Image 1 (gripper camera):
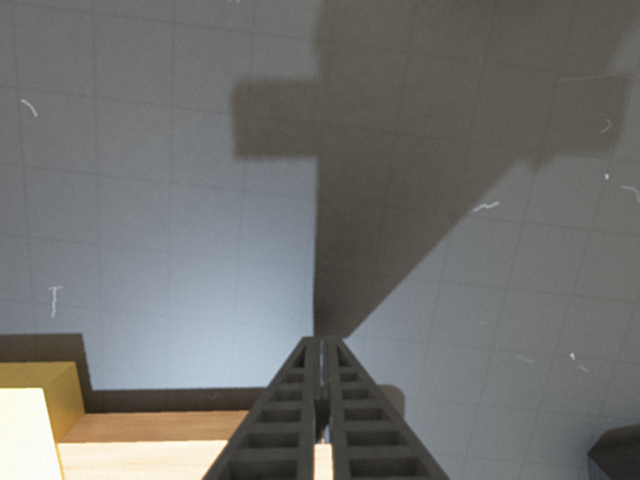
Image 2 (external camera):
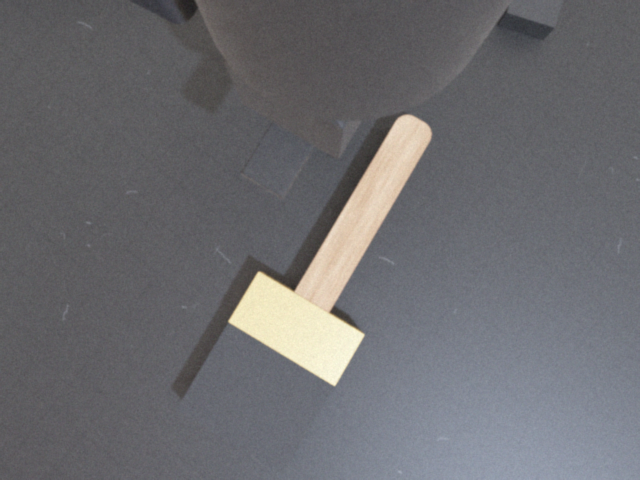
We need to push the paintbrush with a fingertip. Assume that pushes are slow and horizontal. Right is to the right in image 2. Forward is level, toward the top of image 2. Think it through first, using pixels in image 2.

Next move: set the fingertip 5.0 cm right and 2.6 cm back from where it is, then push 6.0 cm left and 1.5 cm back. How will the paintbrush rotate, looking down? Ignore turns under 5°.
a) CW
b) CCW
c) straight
Center of mass: (305, 312)
Path: (440, 181) to (312, 212)
Looking along the push, its line passes 4.4 cm right of the center of mass.
Pushing on the right turns it counterclockwise.
Answer: b
